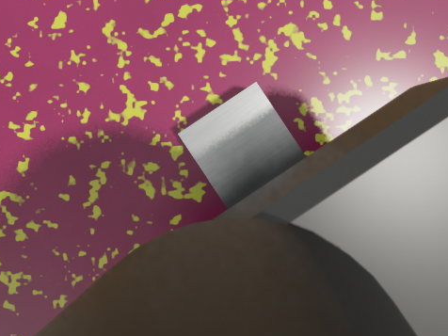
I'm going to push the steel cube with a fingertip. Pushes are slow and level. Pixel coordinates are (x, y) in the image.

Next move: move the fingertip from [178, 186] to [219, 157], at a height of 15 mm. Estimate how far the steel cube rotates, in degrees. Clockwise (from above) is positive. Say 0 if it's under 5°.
0

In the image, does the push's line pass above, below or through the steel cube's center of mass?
Through it

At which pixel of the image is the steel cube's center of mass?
[246, 144]

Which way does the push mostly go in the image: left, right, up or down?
right
